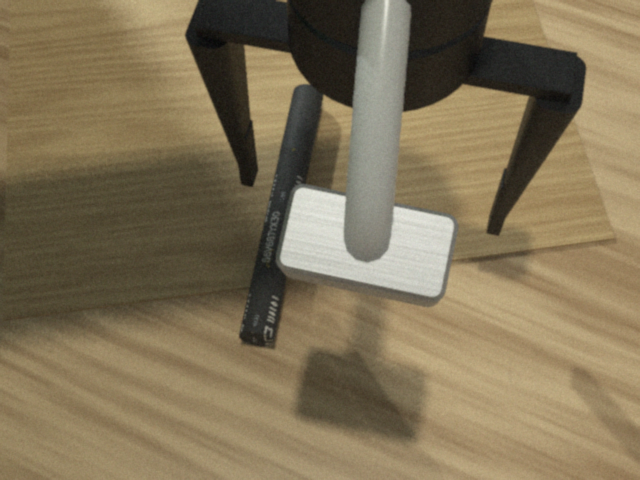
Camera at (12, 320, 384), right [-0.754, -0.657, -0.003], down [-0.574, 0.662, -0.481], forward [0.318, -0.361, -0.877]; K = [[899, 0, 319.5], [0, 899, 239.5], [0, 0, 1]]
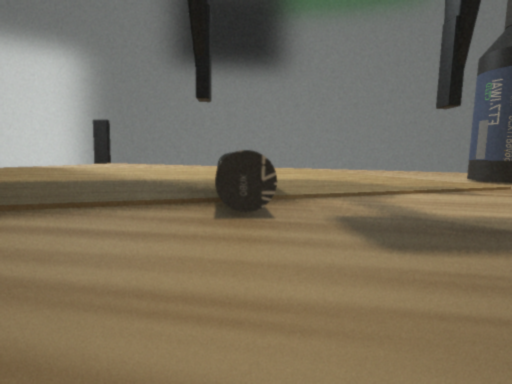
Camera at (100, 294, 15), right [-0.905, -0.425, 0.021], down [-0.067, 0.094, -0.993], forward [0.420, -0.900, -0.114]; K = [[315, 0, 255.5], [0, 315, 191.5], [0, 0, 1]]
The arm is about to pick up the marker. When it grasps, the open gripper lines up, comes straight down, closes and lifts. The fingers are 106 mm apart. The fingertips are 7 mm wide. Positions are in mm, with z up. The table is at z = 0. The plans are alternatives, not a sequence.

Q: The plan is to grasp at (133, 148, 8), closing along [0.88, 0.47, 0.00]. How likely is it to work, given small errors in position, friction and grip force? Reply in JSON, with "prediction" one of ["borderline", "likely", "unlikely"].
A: {"prediction": "borderline"}

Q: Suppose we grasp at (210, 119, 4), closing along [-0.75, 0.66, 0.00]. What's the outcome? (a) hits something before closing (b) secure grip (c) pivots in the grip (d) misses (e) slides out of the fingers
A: a

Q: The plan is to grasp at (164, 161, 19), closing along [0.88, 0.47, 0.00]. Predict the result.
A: The fingers miss it, and close on air.
